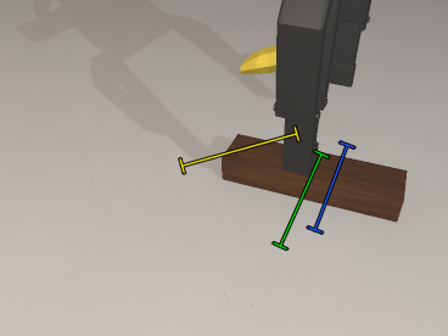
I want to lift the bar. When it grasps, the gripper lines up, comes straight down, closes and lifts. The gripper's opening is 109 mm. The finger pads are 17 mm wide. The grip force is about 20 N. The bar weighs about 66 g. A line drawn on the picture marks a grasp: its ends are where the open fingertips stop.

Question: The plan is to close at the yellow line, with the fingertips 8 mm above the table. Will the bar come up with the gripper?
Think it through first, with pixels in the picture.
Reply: Open fingertips: (182, 165) and (296, 133)
Way in: clear.
The fingers overlap it by 14 mm from their tips.
They meet a corner or a slope.
That's too steep for friction to hold.
Answer: No
